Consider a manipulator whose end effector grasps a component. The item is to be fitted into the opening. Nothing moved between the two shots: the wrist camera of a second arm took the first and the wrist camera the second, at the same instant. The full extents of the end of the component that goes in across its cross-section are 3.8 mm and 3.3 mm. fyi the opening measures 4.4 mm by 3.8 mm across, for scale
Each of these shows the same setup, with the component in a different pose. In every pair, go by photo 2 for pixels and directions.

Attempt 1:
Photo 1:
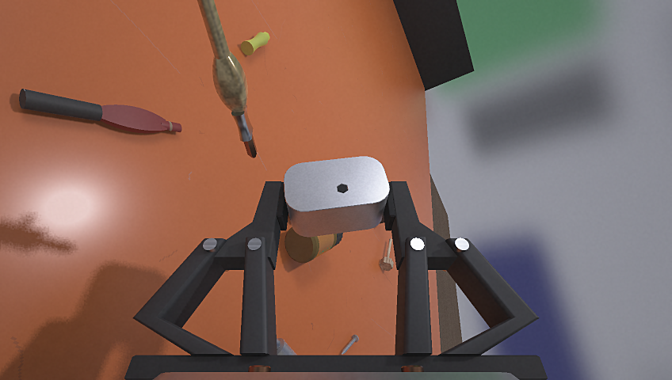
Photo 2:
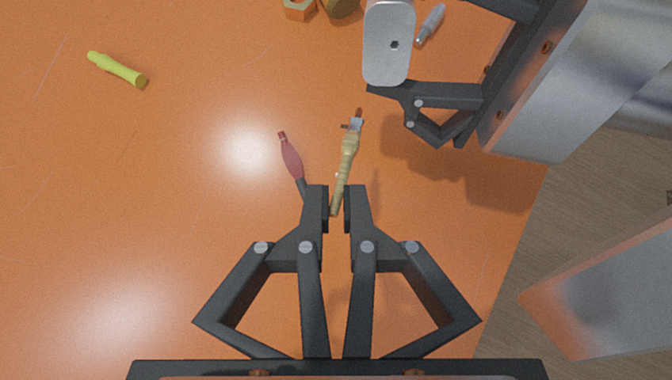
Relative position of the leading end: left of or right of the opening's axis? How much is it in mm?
left, 14.9 mm

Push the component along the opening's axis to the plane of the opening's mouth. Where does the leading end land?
[360, 101]

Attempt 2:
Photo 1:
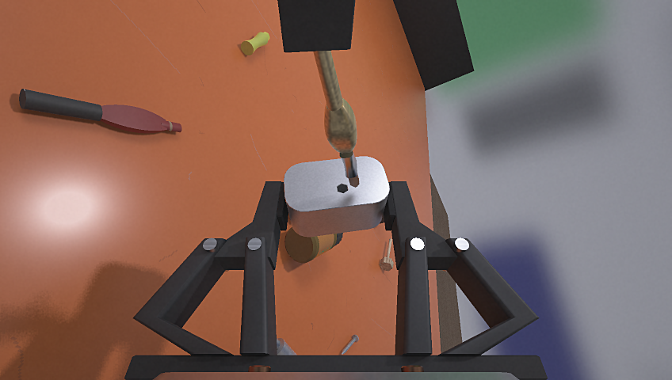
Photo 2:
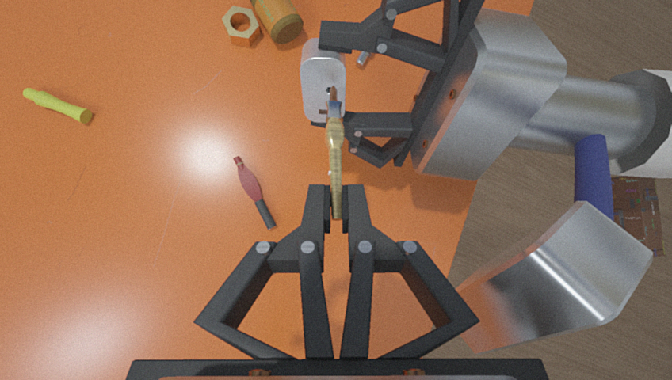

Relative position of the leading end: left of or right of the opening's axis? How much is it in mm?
right, 1.7 mm

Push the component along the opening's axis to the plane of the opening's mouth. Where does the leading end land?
[333, 83]

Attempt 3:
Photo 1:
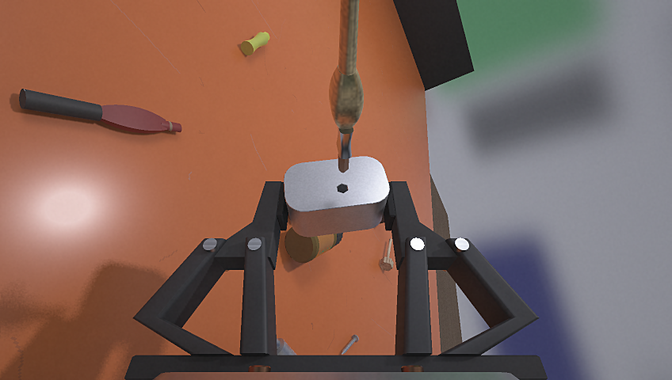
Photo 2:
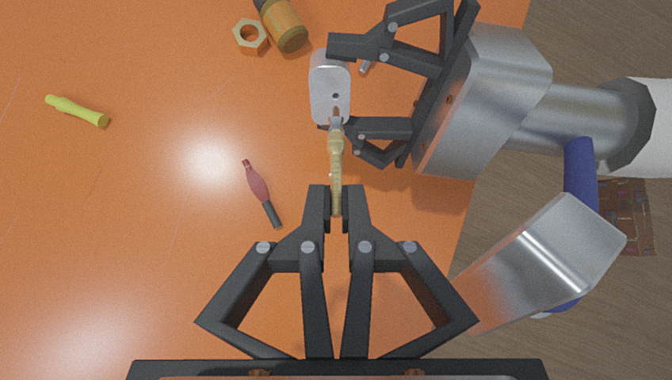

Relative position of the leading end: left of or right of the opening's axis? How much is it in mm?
0.0 mm

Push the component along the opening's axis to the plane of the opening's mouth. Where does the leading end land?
[335, 96]

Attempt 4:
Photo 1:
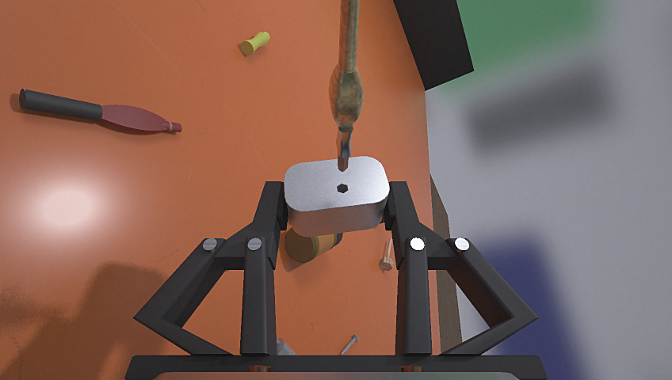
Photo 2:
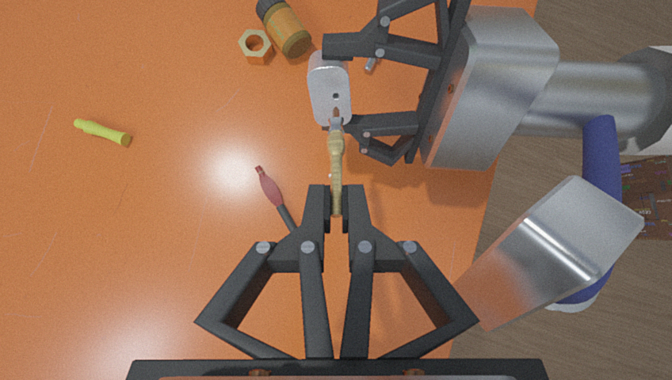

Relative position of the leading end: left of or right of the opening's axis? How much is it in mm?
0.0 mm

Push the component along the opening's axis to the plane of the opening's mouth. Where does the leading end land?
[335, 96]

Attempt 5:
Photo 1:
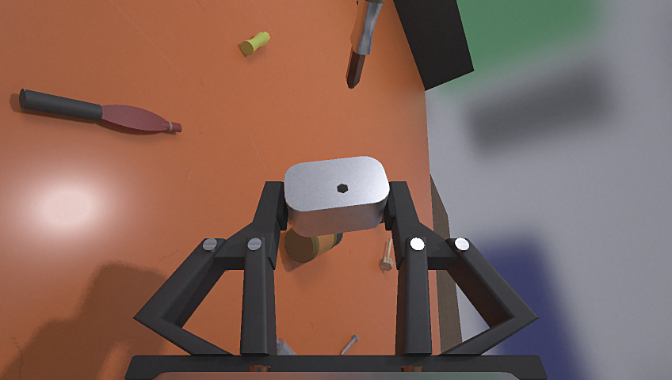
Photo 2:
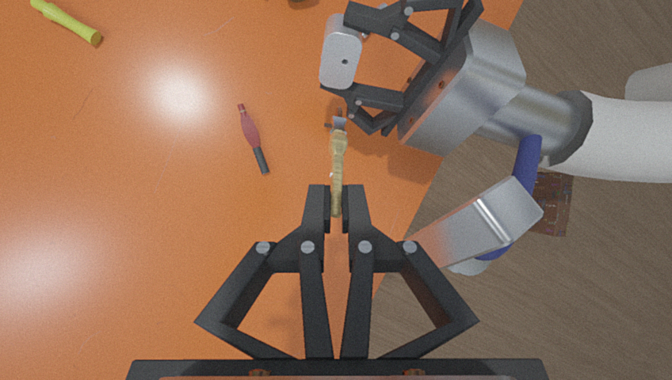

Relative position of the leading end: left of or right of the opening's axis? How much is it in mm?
left, 2.1 mm

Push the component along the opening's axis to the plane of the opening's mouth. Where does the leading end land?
[341, 59]

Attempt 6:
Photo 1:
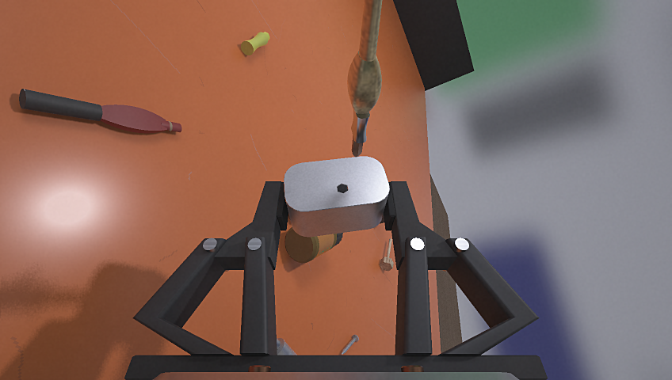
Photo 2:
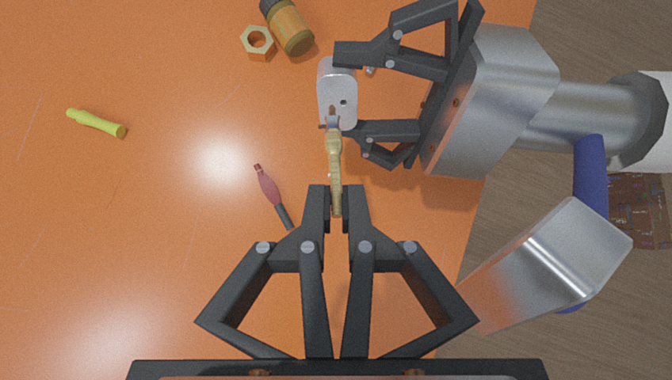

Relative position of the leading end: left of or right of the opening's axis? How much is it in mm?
left, 6.6 mm

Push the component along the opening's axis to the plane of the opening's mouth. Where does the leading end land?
[331, 94]
